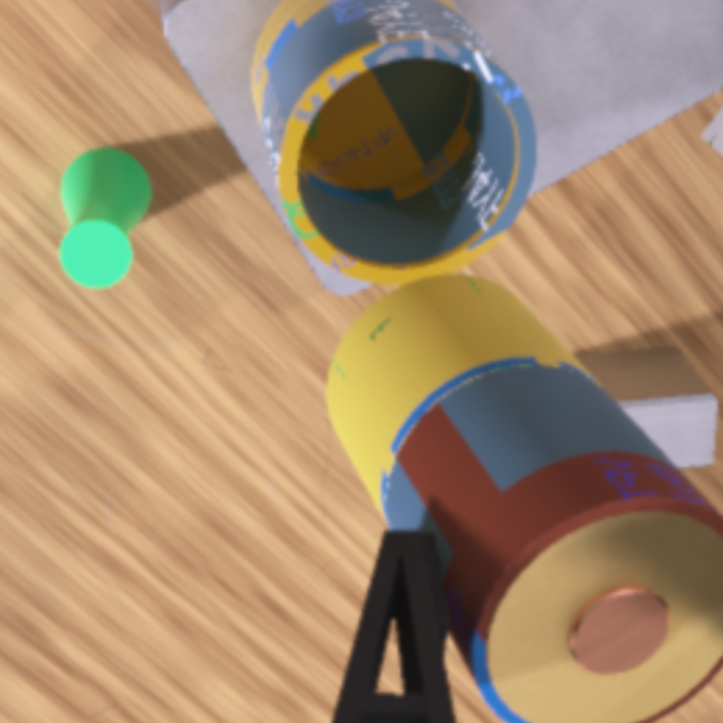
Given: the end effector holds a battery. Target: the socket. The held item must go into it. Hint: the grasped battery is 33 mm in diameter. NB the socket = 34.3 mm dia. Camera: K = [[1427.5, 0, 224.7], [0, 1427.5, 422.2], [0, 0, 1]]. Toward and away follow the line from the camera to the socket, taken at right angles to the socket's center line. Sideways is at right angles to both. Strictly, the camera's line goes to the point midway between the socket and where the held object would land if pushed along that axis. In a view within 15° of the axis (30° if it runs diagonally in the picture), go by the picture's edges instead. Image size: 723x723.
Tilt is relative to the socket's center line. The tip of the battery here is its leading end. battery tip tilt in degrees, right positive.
-8

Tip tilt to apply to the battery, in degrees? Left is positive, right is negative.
-8°

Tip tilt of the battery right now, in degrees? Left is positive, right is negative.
+8°

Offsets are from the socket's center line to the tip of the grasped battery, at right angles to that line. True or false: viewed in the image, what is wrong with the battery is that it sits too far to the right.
False

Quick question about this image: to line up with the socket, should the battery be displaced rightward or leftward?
It should be displaced rightward.

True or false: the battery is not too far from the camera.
False

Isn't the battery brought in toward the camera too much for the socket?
No
